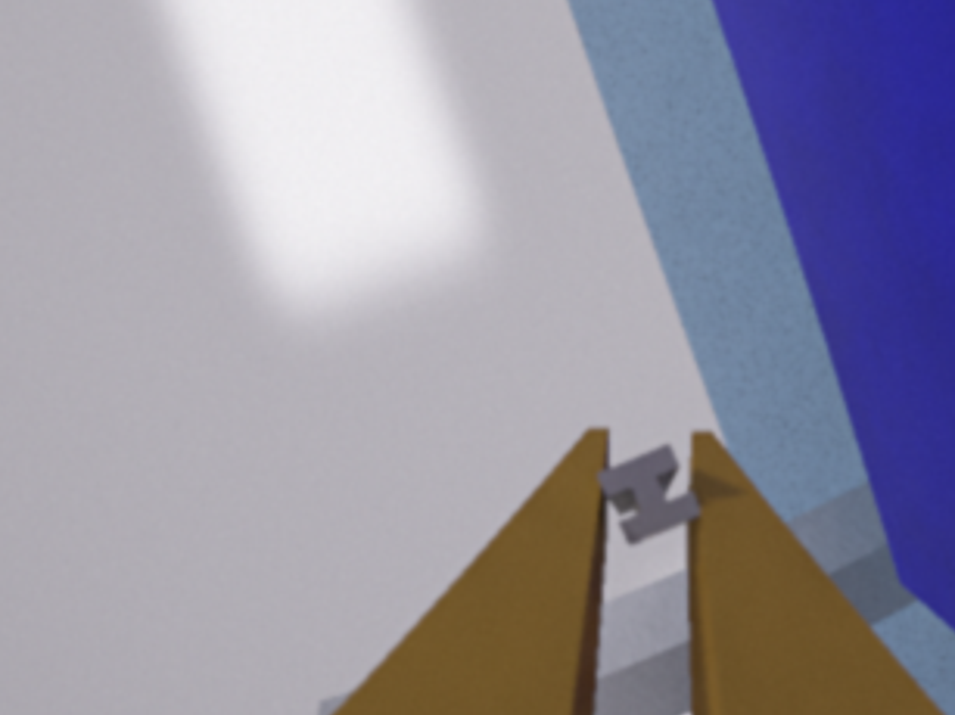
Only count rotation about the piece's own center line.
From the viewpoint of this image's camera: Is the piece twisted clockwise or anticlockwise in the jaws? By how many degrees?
25.5° anticlockwise

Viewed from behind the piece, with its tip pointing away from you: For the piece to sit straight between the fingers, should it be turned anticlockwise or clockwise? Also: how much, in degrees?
25.5° clockwise

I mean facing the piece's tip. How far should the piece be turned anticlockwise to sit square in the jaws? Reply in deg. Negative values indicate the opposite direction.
+25.5
